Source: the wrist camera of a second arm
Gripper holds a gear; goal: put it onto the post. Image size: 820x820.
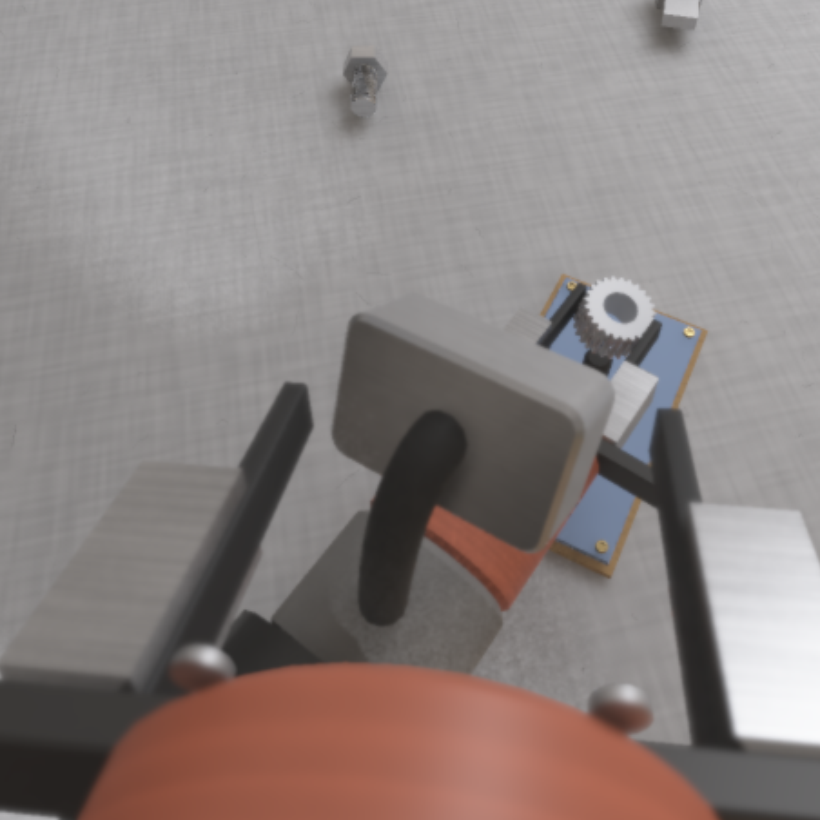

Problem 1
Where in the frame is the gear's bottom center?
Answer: (606, 327)

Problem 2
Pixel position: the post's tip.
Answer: (599, 357)

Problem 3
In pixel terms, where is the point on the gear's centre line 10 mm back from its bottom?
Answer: (615, 315)

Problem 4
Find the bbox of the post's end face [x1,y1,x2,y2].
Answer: [588, 348, 609, 366]

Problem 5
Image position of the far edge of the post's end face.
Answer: (601, 348)

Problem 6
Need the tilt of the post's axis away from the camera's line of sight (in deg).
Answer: 33

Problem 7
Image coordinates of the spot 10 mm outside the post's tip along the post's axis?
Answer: (602, 345)

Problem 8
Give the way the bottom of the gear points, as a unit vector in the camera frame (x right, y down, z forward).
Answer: [-0.20, 0.45, 0.87]

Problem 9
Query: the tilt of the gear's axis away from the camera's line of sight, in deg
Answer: 37

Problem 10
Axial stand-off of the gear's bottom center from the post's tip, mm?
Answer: 24.5 mm

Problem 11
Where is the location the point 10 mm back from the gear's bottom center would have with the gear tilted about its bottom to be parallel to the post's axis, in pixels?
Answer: (611, 313)

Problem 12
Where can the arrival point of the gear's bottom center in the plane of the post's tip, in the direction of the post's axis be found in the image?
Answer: (597, 358)

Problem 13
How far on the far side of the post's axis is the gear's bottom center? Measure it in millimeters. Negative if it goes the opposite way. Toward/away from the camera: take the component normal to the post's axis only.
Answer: -0.8

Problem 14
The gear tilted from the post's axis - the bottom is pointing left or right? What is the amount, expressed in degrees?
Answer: 11 degrees left

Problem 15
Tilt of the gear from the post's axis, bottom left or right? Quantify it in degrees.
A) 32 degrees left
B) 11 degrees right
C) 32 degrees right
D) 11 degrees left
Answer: D

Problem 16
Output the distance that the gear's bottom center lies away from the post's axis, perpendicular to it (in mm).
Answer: 0.9
